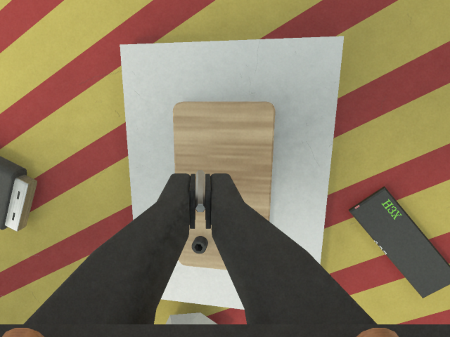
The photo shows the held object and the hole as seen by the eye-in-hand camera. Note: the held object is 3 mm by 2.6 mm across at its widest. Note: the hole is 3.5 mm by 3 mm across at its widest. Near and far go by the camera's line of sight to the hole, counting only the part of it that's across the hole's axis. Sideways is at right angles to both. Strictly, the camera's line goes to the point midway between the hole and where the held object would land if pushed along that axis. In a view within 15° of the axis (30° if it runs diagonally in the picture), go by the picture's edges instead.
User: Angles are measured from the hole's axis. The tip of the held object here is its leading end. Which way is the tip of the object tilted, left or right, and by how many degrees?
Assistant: Left, 12.2 degrees
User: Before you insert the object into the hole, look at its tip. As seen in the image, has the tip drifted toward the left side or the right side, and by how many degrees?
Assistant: The left side, 12.2 degrees
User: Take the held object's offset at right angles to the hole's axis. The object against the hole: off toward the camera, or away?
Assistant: toward the camera
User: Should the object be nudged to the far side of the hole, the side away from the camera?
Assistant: Yes
